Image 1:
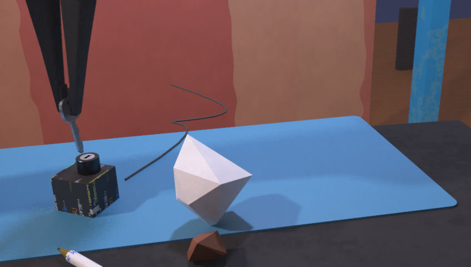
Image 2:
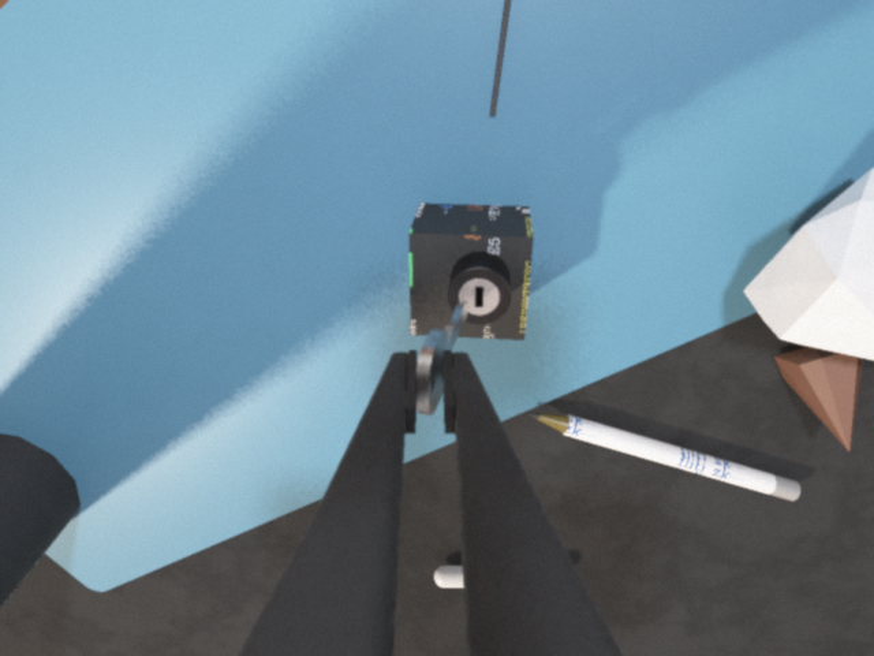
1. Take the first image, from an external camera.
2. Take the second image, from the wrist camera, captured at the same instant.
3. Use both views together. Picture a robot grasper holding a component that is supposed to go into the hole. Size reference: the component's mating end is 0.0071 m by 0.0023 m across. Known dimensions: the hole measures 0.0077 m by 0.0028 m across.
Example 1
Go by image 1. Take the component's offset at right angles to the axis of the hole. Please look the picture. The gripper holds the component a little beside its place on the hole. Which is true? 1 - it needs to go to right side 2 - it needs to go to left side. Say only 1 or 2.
1
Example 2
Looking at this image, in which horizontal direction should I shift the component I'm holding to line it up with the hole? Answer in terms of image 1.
To the right.
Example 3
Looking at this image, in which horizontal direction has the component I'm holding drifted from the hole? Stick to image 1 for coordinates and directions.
To the left.
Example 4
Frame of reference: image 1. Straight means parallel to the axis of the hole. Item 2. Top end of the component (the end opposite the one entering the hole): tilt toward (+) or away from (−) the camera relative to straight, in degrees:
-6°
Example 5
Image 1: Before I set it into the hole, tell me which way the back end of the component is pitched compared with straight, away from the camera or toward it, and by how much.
Away from the camera by 6°
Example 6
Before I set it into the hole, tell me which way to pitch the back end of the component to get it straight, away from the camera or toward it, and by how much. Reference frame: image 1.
Toward the camera by 6°
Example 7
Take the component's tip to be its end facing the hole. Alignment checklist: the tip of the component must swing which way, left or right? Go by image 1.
left
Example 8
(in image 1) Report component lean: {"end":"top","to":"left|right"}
{"end":"top","to":"left"}
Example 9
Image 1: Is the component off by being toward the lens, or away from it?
Away from the lens, 2 mm.
